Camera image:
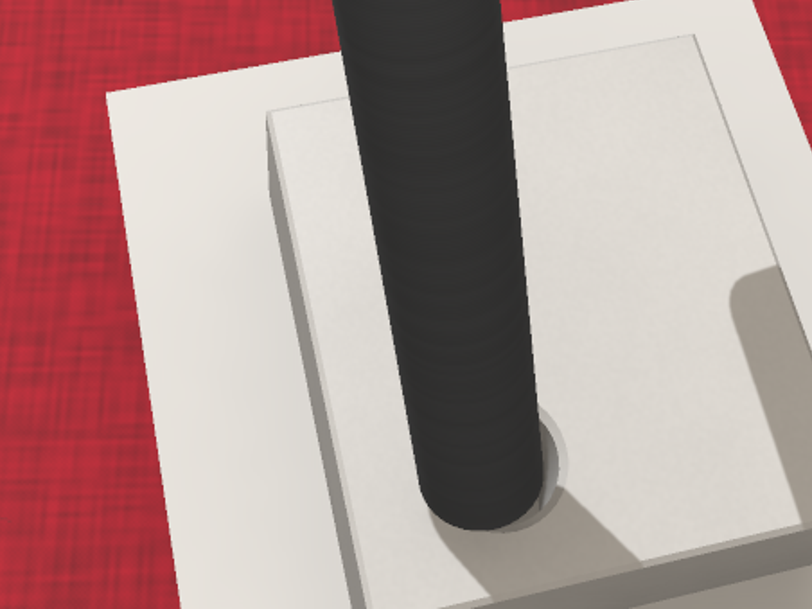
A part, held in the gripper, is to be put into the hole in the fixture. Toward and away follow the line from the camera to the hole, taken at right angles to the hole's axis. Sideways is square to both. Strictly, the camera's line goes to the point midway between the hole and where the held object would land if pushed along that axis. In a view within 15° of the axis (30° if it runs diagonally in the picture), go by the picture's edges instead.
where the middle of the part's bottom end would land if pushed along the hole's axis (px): [477, 482]

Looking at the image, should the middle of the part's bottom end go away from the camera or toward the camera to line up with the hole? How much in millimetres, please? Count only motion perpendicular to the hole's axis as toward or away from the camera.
3.2 mm away

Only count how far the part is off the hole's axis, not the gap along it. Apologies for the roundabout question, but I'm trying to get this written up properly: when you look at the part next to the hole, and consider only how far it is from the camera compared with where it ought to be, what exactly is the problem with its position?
It's too close to the camera

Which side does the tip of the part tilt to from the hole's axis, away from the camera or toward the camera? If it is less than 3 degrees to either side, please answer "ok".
toward

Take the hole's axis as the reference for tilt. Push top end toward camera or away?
toward
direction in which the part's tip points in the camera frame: [0.11, 0.77, 0.63]
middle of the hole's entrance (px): [498, 459]

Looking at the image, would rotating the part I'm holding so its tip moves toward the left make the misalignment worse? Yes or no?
No
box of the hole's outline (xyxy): [436, 397, 559, 524]
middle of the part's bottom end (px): [480, 473]
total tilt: 20 degrees
